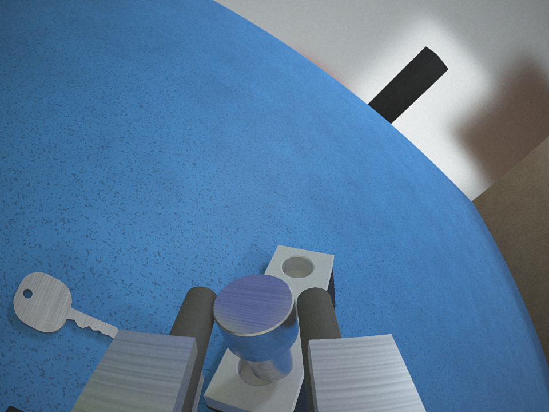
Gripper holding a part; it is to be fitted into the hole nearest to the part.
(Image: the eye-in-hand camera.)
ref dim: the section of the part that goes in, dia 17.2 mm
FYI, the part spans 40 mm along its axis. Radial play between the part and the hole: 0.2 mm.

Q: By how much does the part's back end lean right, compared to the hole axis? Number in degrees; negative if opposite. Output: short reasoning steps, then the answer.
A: Tip at (272, 365)
30 mm back along its center line: (258, 321)
If it were straight, that would be at (272, 322)
The difference has a component of 13.8 px left
At about 3.02 px/mm, that's 13.8 / 3.02 = 4.6 mm
Its back end leans asin(4.6 / 30) = 9° that way, so its tip points right
Answer: -9
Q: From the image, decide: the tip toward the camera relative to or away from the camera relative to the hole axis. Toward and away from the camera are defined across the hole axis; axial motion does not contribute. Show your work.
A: Tip at (272, 365), hole at (258, 366)
Gap along the axis ≈ 3.2 mm
Pushed straight in, it lands at (272, 368)
Its miss has a component of 3.1 px toward the camera
Scale that way ≈ 2.04 px/mm
Offset = 3.1 / 2.04 = 1.5 mm
Answer: toward
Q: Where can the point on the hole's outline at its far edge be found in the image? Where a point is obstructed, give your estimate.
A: (258, 349)
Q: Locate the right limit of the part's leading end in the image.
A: (289, 363)
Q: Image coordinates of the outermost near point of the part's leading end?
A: (273, 379)
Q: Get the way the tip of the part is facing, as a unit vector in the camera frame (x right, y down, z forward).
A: [0.15, 0.85, 0.50]
